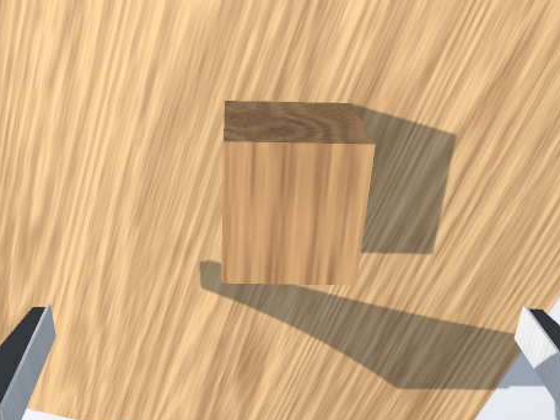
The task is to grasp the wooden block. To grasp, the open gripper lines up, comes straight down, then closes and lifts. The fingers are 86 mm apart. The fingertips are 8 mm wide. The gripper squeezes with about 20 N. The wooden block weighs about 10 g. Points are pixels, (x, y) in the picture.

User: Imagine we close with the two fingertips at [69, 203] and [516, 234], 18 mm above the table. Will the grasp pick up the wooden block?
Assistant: Yes
